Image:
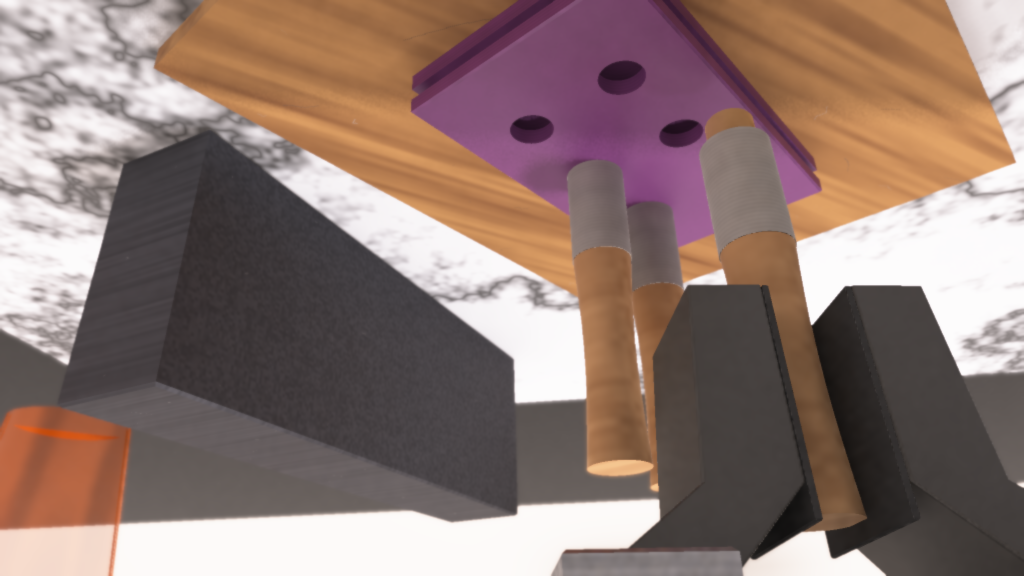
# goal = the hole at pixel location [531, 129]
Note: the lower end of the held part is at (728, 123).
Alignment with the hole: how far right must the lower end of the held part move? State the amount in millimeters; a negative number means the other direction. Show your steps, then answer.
Tip at (728, 123), hole at (531, 129)
Gap along the axis ≈ 8.1 mm
Pushed straight in, it lands at (720, 84)
Its miss has a component of 192.6 px right
Scale that way ≈ 5.95 px/mm
Offset = 192.6 / 5.95 = 32.4 mm
So: -32.4
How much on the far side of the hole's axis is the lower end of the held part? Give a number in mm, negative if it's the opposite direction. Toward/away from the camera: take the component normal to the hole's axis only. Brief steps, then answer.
Tip at (728, 123), hole at (531, 129)
Gap along the axis ≈ 8.1 mm
Pushed straight in, it lands at (720, 84)
Its miss has a component of 15.9 px toward the camera
Scale that way ≈ 3.88 px/mm
Offset = 15.9 / 3.88 = 4.1 mm
So: -4.1
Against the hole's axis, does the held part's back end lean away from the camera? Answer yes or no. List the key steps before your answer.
Tip at (728, 123)
50 mm back along its center line: (796, 425)
If it were straight, that would be at (788, 430)
The difference has a component of 4.6 px toward the camera
At about 2.41 px/mm, that's 4.6 / 2.41 = 1.9 mm
Its back end leans asin(1.9 / 50) = 2° that way, so its tip points away from the camera
So: No
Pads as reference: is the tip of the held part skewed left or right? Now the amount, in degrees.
0 degrees
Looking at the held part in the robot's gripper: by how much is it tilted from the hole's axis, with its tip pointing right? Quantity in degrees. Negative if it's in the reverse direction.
-1
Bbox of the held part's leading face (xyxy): [704, 107, 752, 139]
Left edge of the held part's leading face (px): (704, 127)
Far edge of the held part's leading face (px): (727, 139)
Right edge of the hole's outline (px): (553, 126)
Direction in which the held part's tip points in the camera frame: [-0.03, -0.87, 0.50]
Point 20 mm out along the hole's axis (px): (535, 225)
